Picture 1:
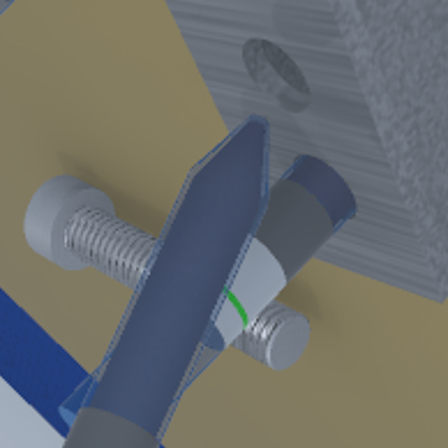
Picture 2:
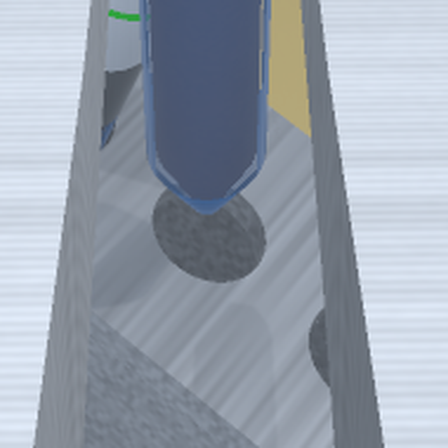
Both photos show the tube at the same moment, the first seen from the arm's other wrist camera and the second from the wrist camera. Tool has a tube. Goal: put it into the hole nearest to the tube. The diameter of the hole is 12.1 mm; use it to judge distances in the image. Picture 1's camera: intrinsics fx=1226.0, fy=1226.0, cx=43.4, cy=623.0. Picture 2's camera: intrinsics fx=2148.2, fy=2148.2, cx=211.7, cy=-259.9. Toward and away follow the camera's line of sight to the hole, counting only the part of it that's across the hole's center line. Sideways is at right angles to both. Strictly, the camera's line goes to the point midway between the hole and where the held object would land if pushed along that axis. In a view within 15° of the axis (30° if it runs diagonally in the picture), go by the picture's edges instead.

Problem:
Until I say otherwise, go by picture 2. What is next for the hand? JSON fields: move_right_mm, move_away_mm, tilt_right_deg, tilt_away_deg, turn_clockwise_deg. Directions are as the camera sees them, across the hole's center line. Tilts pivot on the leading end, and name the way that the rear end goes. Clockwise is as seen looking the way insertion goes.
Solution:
{"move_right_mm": 1.6, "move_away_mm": 2.5, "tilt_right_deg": 14, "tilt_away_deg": 13, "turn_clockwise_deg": 0}

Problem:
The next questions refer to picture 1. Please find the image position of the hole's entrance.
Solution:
[276, 76]

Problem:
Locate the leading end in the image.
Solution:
[259, 121]

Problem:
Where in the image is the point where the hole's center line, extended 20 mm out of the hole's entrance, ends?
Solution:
[174, 180]

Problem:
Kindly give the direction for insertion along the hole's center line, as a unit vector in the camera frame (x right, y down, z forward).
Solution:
[0.69, -0.72, 0.05]

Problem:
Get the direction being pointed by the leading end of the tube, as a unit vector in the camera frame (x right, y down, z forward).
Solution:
[0.41, -0.91, 0.08]

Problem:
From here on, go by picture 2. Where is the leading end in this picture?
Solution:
[206, 201]

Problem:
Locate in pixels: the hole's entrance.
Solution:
[209, 229]

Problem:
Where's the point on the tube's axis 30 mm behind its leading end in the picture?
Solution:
[205, 28]

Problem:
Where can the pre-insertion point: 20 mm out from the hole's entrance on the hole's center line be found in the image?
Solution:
[275, 114]

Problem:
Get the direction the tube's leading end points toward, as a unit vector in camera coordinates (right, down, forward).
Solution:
[0.00, 0.67, 0.74]

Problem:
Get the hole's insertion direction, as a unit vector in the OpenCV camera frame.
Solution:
[-0.31, 0.70, 0.65]

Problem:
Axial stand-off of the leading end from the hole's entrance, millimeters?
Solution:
6.7 mm

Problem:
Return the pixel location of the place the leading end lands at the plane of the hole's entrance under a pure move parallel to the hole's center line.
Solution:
[185, 239]

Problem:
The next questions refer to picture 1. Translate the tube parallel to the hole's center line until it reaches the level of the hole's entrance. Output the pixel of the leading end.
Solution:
[293, 86]
